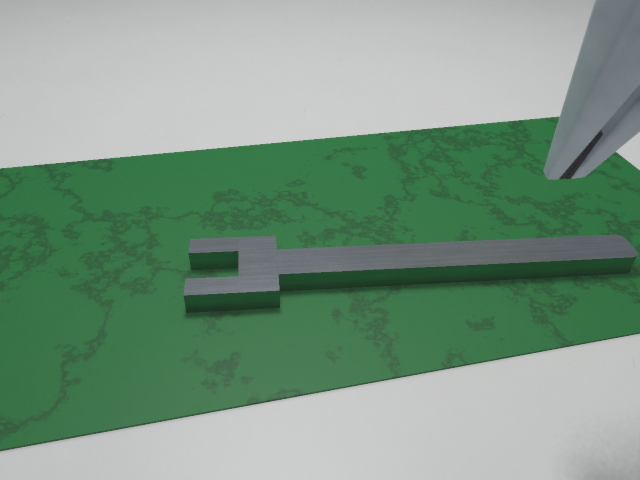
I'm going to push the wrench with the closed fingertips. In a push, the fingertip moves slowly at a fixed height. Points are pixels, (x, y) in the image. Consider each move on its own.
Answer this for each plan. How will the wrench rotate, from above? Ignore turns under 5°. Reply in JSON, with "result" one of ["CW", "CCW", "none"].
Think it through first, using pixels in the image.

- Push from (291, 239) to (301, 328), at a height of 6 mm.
Center of mass: (395, 264)
Looking along the push, its line passes 59 mm right of the center of mass.
Pushing on the right turns it counterclockwise.
Answer: {"result": "CCW"}

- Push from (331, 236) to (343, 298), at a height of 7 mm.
Center of mass: (395, 264)
Looking along the push, its line passes 34 mm right of the center of mass.
Pushing on the right turns it counterclockwise.
Answer: {"result": "CCW"}

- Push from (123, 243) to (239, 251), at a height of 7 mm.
Center of mass: (395, 264)
Looking along the push, its line passes 1 mm left of the center of mass.
That leaves almost no lever to turn it.
Answer: {"result": "none"}

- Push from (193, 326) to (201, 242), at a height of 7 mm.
Center of mass: (395, 264)
Looking along the push, its line passes 113 mm left of the center of mass.
Pushing on the left turns it clockwise.
Answer: {"result": "CW"}

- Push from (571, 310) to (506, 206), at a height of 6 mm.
Center of mass: (395, 264)
Looking along the push, its line passes 87 mm right of the center of mass.
Pushing on the right turns it counterclockwise.
Answer: {"result": "CCW"}
